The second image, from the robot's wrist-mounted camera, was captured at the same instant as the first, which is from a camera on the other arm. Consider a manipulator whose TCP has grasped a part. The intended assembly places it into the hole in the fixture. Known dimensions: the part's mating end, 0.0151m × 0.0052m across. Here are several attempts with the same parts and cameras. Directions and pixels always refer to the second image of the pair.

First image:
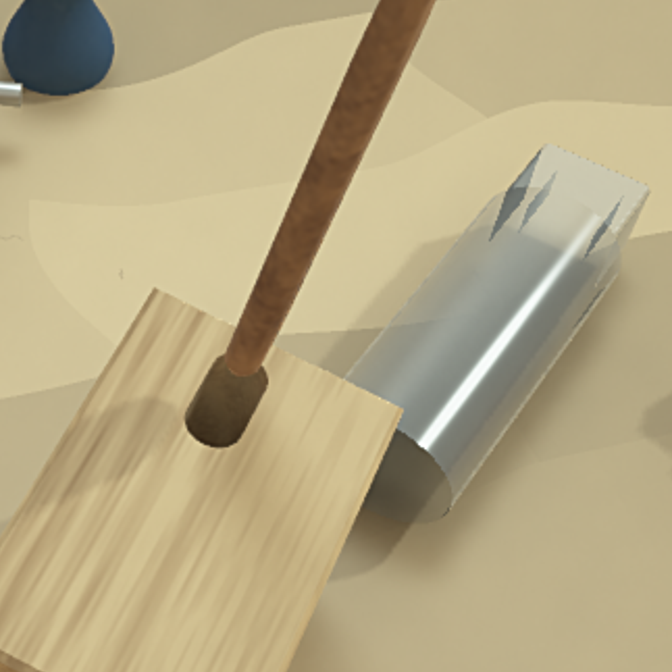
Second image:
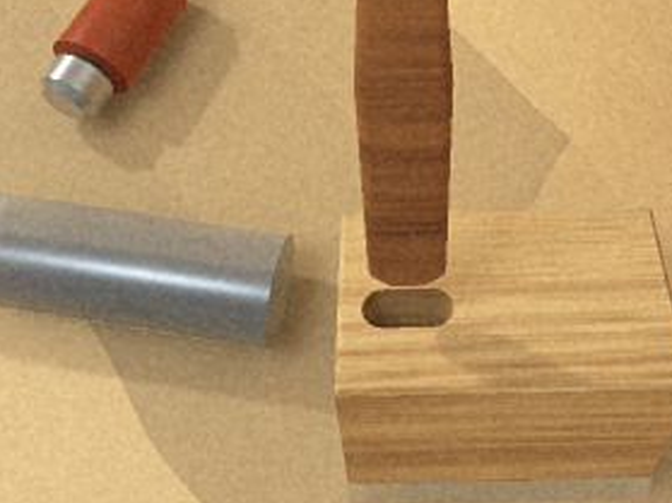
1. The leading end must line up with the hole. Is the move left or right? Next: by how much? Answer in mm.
0.0 mm

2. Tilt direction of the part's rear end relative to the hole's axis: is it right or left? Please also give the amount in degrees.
0 deg
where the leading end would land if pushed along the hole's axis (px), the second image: [407, 307]
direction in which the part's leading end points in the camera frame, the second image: [0.00, 0.67, 0.75]

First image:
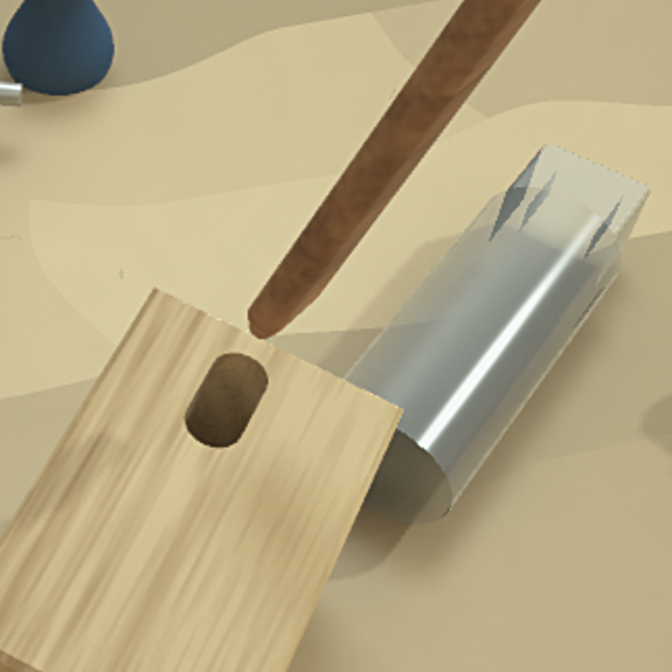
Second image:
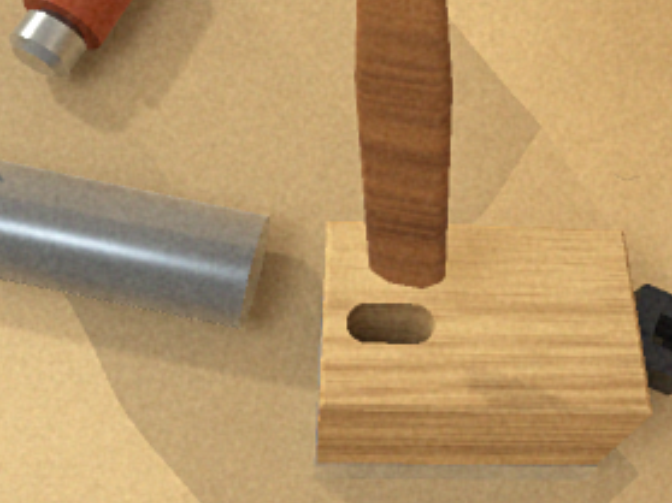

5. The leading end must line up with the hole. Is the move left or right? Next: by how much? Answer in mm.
left, 1.3 mm

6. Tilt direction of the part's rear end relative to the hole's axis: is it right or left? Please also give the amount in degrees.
left, 7 deg
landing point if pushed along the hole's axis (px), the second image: [398, 318]
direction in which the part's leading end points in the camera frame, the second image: [0.00, 0.67, 0.75]

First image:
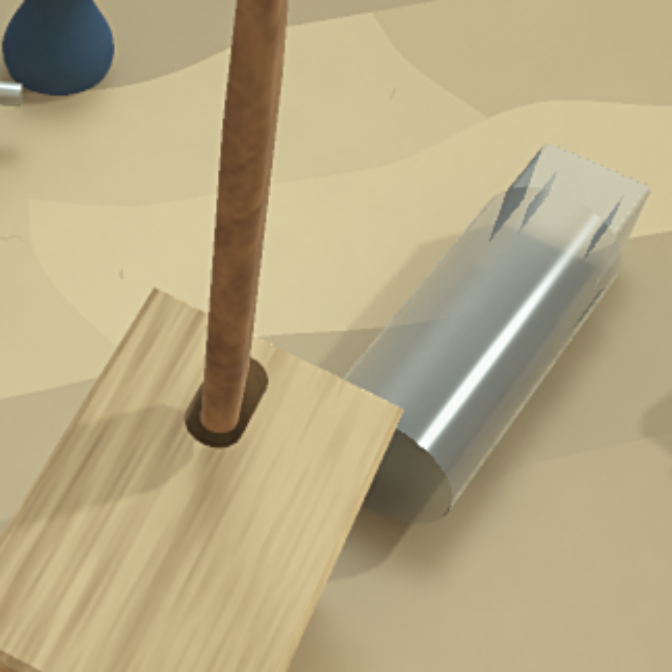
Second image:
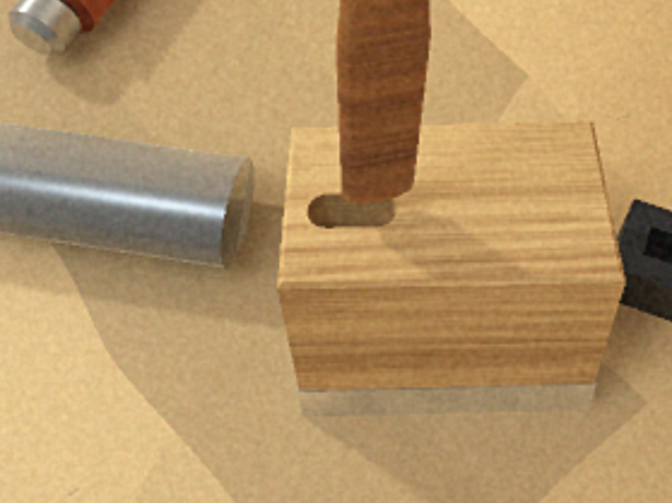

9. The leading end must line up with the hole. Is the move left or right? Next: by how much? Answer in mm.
left, 5.6 mm

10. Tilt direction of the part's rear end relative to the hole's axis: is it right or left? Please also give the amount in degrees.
right, 2 deg
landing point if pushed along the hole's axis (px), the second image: [378, 207]
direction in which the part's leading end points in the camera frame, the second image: [-0.06, 0.50, 0.86]

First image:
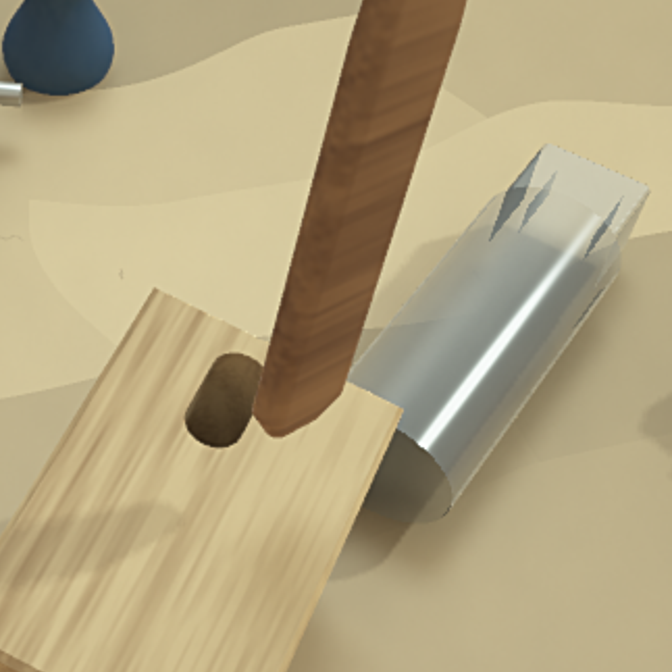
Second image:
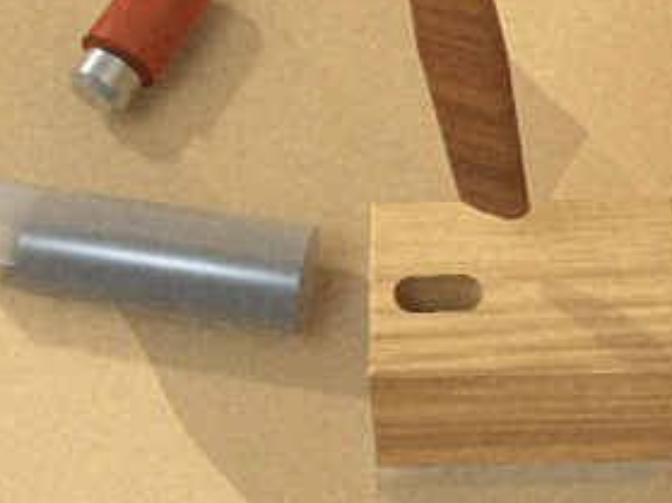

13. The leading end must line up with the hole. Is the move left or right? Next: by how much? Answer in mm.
left, 10.6 mm

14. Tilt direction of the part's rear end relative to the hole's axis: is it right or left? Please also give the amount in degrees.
left, 9 deg
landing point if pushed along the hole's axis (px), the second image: [491, 252]
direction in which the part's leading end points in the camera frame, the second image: [0.16, 0.53, 0.83]
